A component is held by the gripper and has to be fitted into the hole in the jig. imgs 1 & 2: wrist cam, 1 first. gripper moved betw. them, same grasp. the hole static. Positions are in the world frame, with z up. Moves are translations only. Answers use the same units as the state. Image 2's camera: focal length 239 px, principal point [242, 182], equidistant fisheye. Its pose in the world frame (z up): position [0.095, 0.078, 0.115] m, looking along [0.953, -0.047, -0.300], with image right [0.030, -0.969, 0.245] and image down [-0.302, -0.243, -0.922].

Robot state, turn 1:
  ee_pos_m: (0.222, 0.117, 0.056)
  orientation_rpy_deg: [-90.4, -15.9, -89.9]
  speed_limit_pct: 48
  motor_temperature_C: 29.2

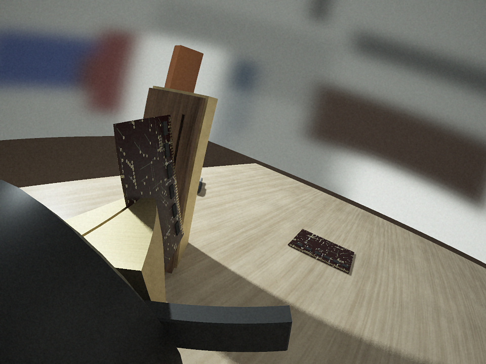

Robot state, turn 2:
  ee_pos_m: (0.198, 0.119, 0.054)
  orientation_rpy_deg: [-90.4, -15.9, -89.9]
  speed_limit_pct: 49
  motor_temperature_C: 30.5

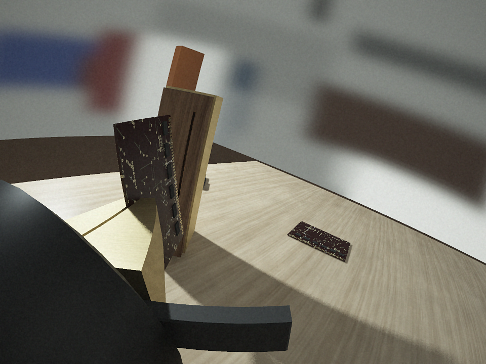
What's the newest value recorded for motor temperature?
30.5 C
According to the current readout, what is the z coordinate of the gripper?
0.054 m
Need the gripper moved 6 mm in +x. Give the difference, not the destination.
(0.006, 0.000, 0.000)
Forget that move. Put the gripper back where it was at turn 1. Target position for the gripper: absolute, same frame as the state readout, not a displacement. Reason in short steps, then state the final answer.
Now at (0.198, 0.119, 0.054)
Move by (0.024, -0.002, 0.002)
x: 0.198 + 0.024 = 0.222
y: 0.119 - 0.002 = 0.117
z: 0.054 + 0.002 = 0.056
Final answer: (0.222, 0.117, 0.056)
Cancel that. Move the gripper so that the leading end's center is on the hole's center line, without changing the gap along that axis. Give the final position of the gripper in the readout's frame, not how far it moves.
(0.198, 0.122, 0.055)
